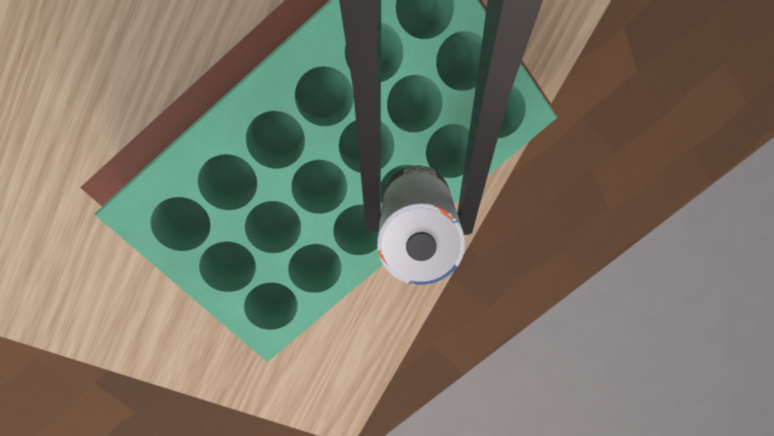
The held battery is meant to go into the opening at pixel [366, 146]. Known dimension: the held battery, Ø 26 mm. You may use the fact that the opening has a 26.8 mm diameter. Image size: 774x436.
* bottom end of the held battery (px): (416, 197)
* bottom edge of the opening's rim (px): (367, 173)
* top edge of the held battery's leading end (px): (417, 164)
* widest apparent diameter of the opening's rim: 56 px
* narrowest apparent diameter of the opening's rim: 55 px
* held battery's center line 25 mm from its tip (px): (418, 218)
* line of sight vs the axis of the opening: 12.4°
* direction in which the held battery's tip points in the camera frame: [0.03, -0.32, 0.95]
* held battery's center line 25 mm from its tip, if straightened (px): (432, 217)
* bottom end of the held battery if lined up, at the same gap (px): (385, 170)
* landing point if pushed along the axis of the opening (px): (392, 167)
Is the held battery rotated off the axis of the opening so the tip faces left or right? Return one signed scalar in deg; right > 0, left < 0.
11.1
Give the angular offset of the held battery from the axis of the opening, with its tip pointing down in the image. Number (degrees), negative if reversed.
-0.8
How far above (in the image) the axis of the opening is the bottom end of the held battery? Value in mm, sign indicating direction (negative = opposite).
-11.1
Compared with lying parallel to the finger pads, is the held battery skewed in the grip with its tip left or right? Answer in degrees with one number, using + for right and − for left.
0.0
